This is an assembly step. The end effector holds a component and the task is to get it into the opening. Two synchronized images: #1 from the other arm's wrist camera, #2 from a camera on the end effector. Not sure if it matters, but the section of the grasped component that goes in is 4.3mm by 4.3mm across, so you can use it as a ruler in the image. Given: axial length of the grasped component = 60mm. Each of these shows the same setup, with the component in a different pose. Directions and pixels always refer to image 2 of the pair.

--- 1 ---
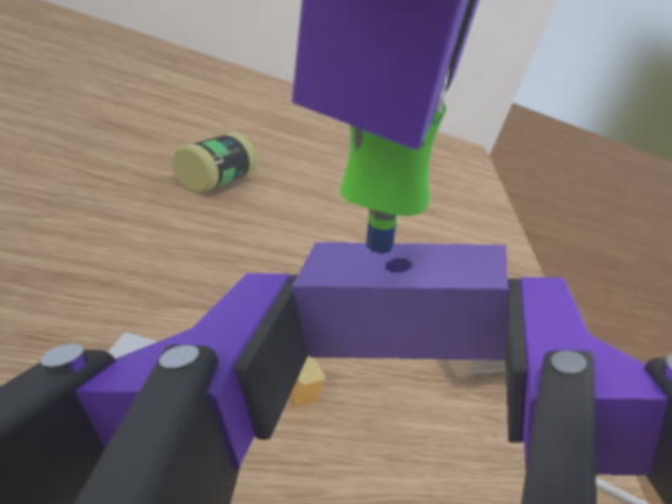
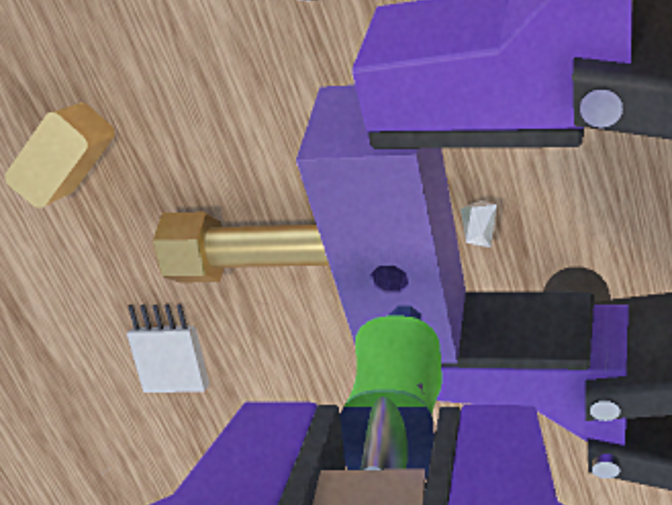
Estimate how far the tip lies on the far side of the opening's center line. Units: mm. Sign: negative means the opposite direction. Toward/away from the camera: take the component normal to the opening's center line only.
2

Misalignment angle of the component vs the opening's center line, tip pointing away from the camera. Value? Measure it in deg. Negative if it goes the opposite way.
13

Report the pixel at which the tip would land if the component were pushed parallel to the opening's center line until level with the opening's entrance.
(410, 292)

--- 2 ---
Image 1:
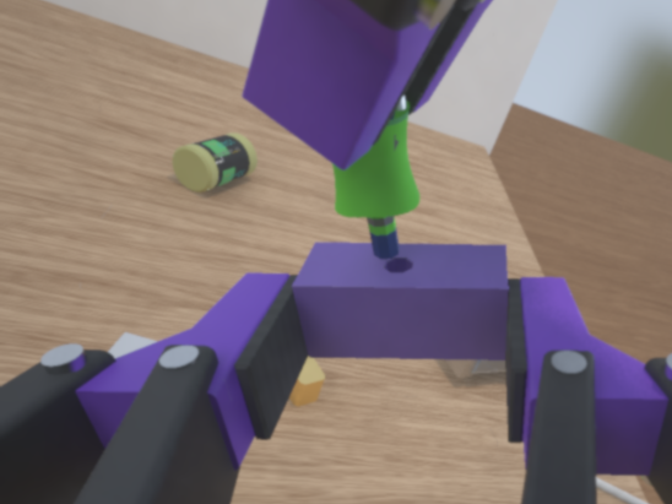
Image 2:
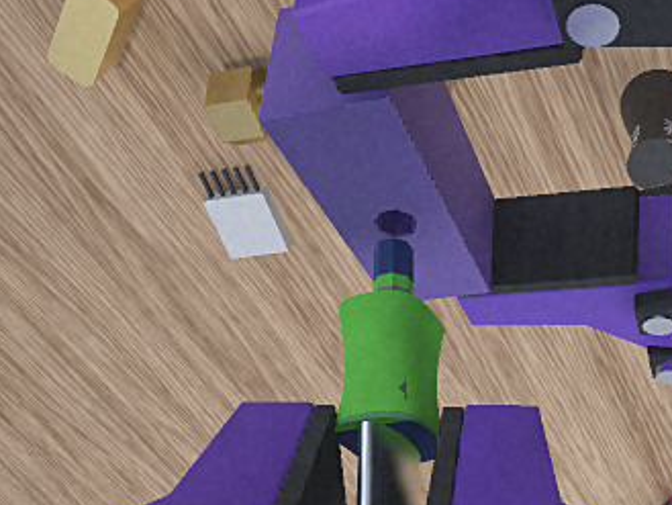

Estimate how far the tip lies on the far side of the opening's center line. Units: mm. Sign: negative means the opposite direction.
2

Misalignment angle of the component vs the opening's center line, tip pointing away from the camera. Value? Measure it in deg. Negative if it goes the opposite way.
-1

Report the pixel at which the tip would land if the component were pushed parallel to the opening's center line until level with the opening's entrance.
(395, 235)

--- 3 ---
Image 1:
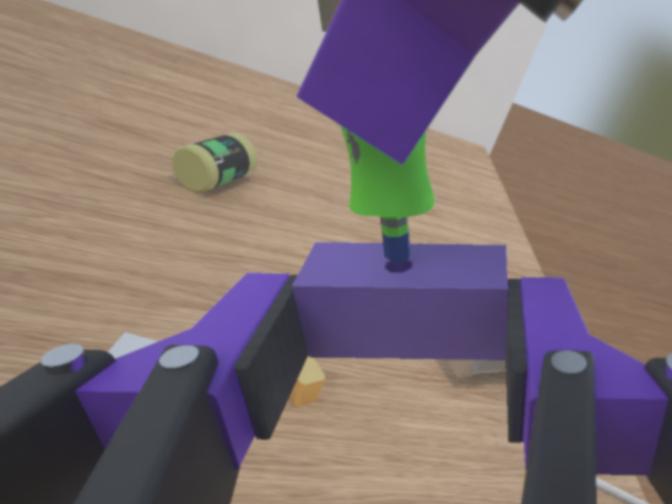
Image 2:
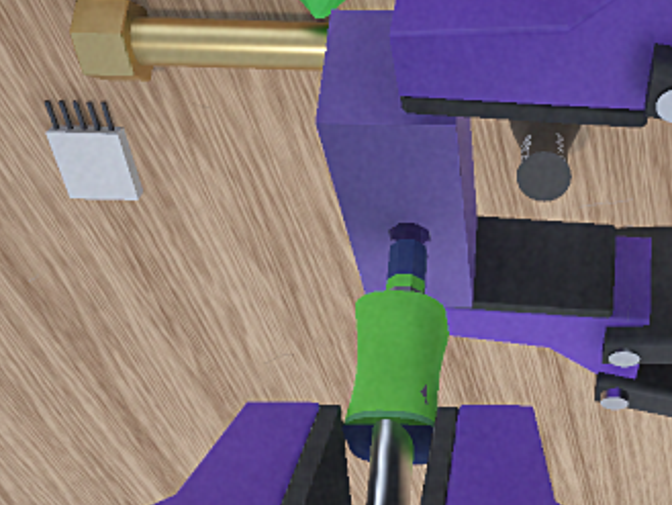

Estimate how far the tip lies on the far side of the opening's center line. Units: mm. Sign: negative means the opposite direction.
0

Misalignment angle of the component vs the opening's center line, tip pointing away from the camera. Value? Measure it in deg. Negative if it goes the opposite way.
0

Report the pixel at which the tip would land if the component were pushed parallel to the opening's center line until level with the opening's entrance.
(410, 235)

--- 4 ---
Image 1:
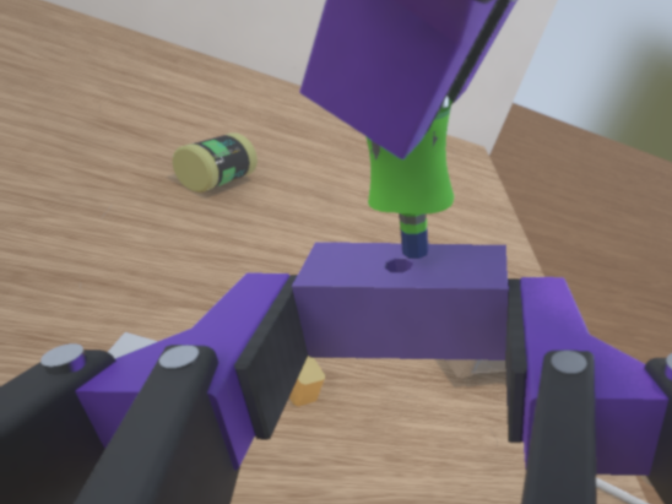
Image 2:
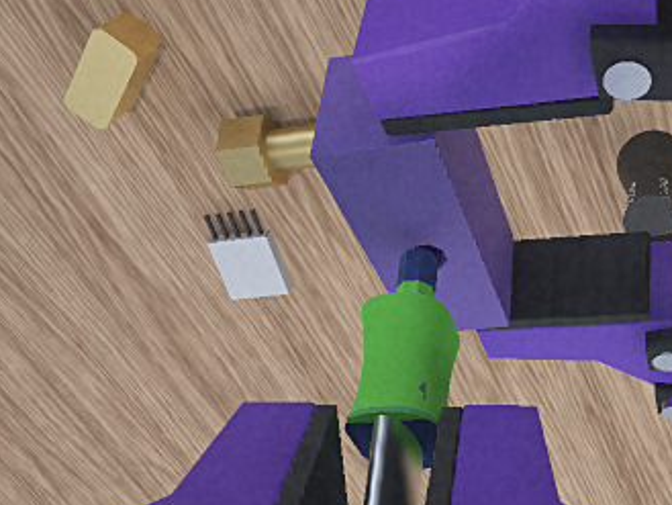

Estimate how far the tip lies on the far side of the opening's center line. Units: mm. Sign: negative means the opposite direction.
-3

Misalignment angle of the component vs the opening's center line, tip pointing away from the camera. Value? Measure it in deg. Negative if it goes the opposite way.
0

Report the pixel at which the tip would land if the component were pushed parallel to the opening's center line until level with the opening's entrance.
(421, 241)

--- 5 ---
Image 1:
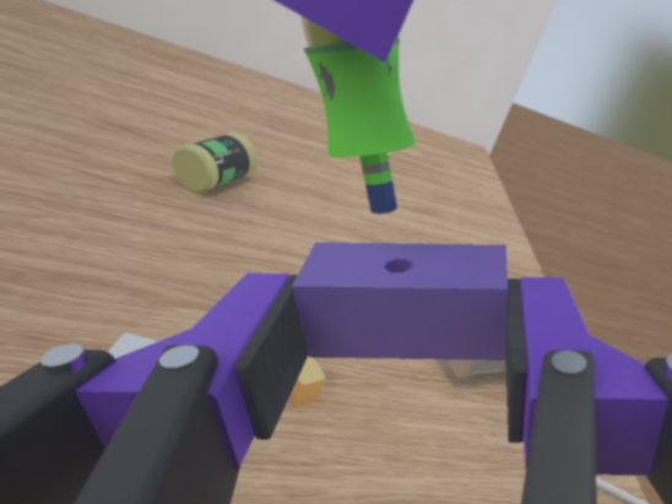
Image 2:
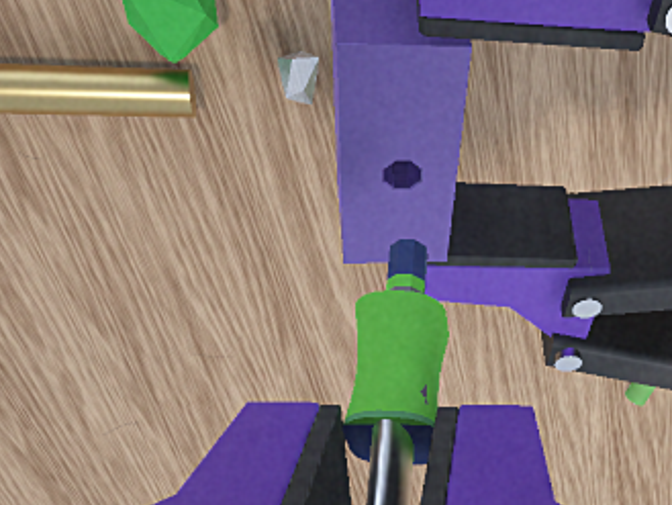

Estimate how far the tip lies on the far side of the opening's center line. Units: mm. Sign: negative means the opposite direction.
1

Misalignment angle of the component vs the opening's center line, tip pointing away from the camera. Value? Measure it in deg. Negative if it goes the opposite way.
-5

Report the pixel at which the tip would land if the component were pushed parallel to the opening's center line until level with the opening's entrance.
(401, 184)

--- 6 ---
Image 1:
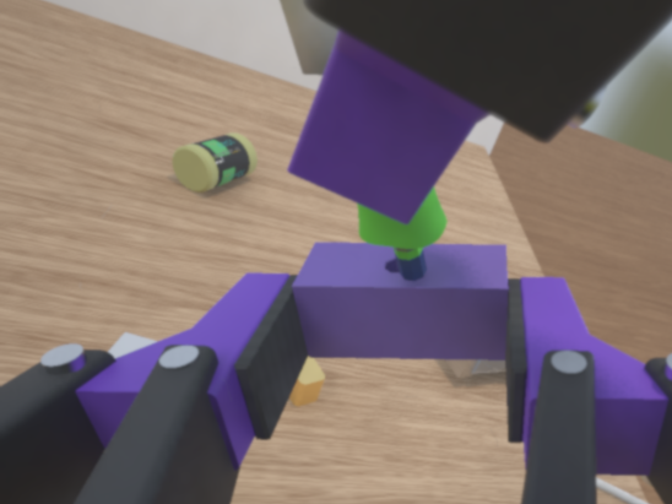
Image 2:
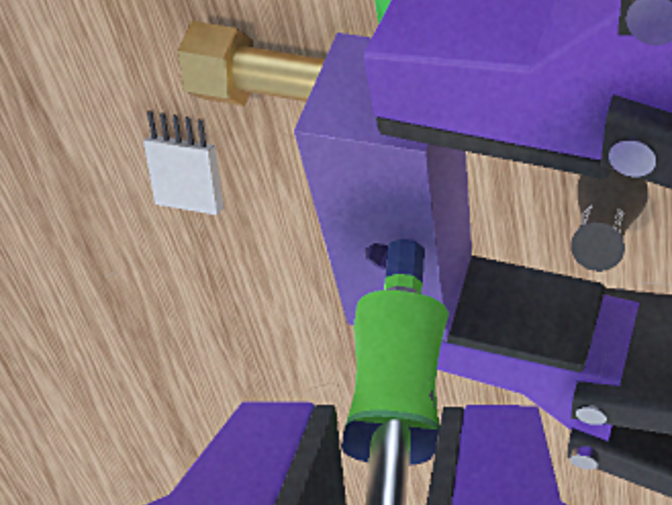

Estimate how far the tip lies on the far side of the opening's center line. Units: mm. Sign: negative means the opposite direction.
-4

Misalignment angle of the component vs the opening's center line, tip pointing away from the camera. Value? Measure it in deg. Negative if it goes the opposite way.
-1

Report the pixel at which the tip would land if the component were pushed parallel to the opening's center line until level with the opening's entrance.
(407, 245)
